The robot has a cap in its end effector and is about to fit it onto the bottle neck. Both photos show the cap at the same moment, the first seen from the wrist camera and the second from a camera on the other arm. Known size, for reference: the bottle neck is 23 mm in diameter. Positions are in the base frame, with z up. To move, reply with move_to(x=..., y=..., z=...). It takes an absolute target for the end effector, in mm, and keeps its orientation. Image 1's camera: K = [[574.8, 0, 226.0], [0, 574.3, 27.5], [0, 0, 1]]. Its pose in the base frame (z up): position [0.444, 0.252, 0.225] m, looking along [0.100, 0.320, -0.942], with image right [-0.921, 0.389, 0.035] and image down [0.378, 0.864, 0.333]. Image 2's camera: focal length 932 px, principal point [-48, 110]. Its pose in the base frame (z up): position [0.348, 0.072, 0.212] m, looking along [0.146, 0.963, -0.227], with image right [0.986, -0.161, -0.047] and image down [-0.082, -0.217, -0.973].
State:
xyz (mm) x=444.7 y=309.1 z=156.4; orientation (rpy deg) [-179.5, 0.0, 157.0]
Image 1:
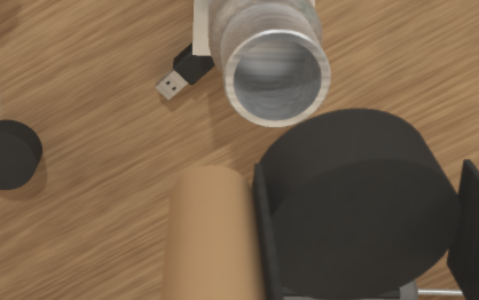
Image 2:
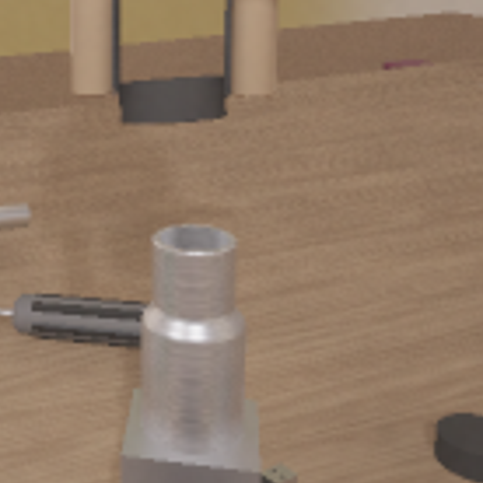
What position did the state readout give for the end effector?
x=444.7 y=309.1 z=156.4
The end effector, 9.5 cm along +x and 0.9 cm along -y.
move_to(x=539.7, y=300.1, z=156.4)
